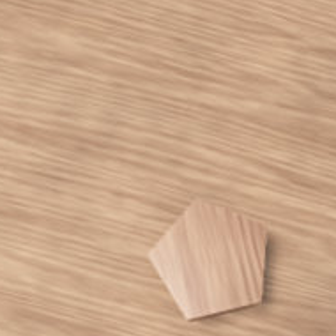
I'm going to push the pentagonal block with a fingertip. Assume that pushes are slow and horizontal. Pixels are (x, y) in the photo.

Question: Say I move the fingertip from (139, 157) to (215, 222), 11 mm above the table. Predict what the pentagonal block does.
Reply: It slides, and turns clockwise by about 30° (seen from above).
